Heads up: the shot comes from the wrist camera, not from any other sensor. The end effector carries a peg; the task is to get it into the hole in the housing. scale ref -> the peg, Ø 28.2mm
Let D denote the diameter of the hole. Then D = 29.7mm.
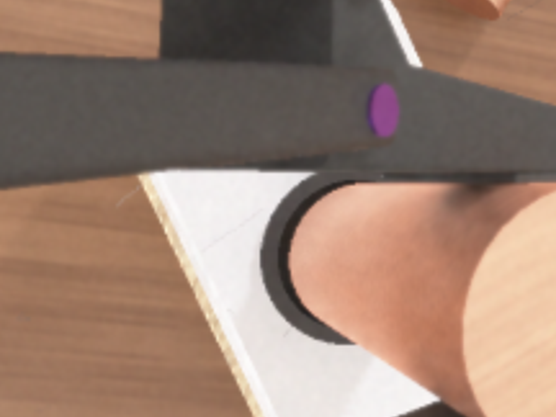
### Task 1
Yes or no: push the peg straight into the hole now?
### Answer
Yes. It's lined up and straight, so slide it straight in.
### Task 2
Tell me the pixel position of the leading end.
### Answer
(364, 256)
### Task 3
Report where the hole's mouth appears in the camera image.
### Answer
(354, 254)
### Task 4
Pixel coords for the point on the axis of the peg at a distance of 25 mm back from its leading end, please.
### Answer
(393, 265)
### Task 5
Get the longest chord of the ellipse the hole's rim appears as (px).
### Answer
153
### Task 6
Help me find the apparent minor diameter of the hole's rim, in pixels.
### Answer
145
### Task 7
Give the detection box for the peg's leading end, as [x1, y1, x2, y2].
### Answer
[289, 183, 435, 330]
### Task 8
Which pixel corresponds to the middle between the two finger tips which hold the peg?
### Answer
(523, 287)
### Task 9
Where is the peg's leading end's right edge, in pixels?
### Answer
(435, 254)
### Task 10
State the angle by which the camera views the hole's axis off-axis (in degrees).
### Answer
11
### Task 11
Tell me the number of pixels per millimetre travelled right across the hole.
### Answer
5.0
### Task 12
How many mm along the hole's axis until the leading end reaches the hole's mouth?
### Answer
Hard to tell from nearly end-on: roughly 0 to 20 mm. A side view would help.
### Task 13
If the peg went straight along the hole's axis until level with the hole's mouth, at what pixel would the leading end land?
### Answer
(355, 254)
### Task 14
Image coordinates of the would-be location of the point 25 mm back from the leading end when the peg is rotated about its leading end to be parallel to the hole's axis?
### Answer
(393, 265)
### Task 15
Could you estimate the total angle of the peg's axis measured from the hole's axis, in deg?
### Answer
0
